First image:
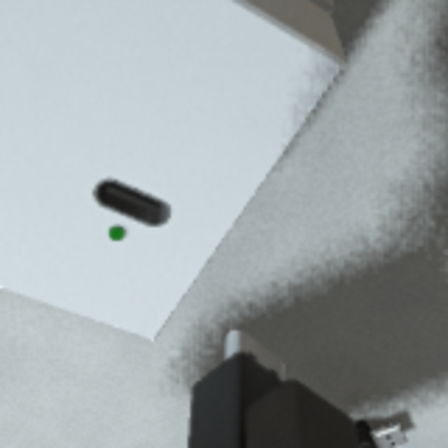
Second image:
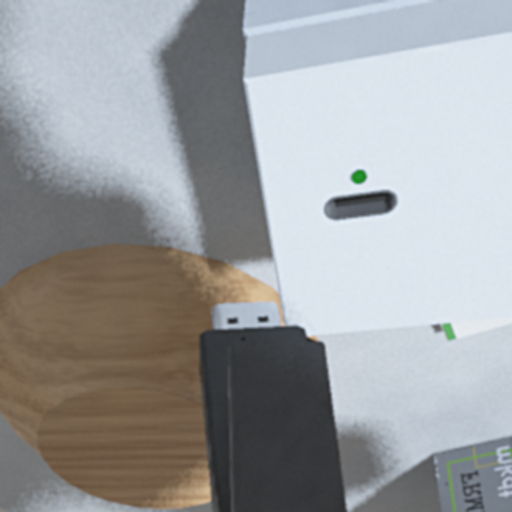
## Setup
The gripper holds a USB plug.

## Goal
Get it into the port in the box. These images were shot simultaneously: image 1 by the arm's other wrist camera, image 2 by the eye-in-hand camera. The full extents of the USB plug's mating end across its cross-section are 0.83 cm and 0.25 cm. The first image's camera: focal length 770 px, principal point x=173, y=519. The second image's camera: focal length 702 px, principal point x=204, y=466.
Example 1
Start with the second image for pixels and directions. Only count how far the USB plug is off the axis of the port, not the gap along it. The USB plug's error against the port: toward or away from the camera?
Away
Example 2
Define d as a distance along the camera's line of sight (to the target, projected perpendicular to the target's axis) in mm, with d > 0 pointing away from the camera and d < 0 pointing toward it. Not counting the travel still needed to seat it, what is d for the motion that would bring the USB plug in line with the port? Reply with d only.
-1.2
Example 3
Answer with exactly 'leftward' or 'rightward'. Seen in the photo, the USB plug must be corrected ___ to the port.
rightward
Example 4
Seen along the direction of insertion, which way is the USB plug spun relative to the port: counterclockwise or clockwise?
It's spun clockwise.
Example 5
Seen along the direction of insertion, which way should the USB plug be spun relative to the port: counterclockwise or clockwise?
It should be spun counterclockwise.
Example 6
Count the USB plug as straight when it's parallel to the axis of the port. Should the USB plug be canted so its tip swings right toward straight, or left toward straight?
Right
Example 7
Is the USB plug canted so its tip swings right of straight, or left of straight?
Left
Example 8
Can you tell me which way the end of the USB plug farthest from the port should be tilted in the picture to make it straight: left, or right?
Left
